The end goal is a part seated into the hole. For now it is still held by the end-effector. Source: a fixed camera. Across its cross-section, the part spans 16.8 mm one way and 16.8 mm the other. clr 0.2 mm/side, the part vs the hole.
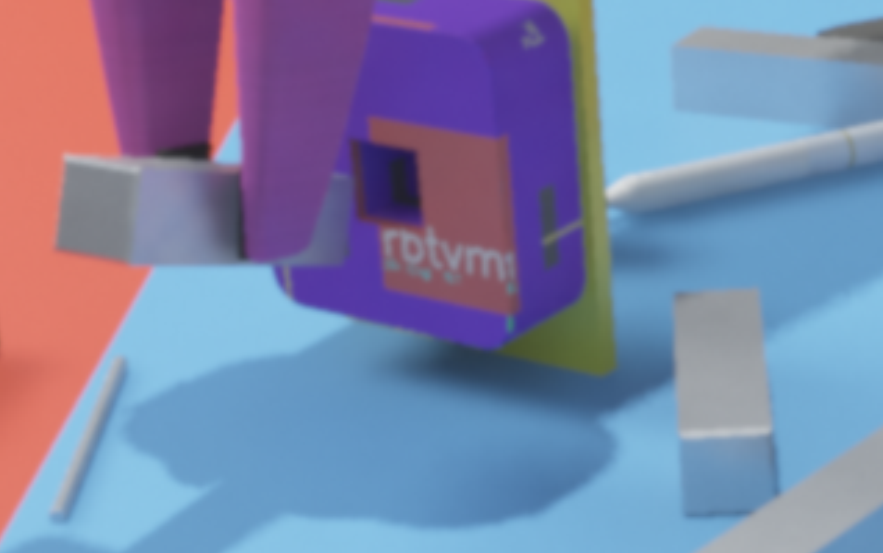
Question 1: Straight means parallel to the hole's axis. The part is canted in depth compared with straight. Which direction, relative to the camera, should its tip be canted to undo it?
Toward the camera
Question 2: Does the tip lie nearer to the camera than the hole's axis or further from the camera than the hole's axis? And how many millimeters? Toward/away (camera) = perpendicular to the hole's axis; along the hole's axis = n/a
0 mm
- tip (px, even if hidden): [314, 215]
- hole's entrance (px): [386, 185]
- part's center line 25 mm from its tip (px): [239, 213]
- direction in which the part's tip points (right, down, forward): [0.50, -0.05, 0.86]
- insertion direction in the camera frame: [0.61, -0.37, 0.70]
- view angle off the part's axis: 33 deg
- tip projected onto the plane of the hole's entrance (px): [385, 179]
